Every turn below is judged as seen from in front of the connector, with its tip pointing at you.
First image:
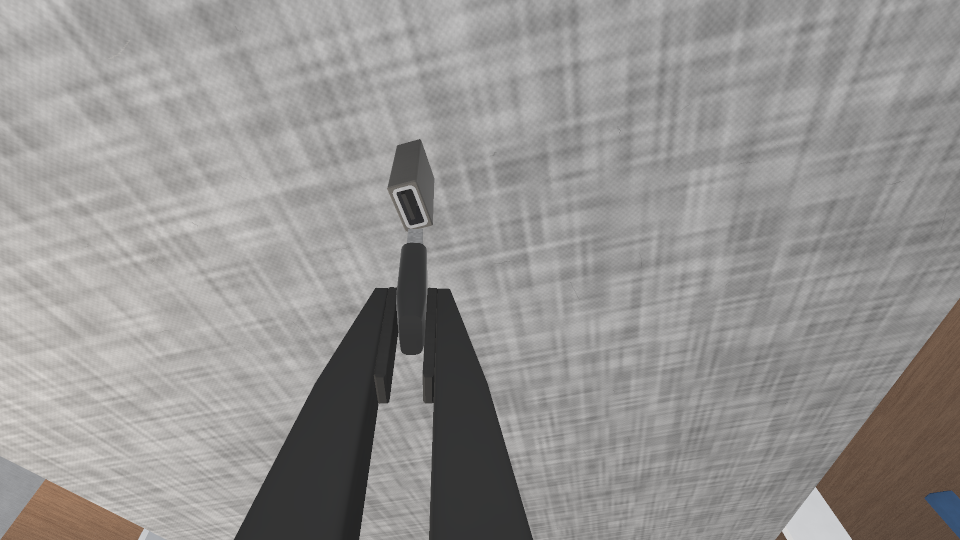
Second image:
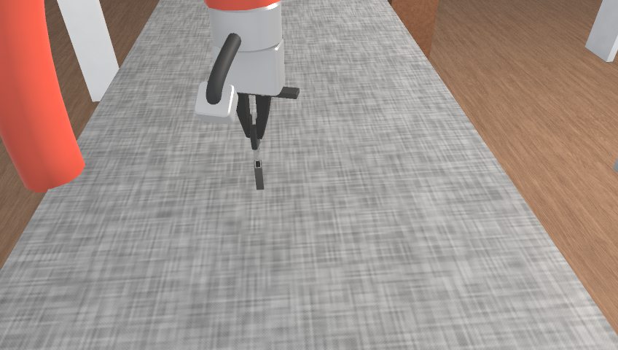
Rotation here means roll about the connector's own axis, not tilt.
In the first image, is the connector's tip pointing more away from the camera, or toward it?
away
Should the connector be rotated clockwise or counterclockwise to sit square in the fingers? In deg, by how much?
0°
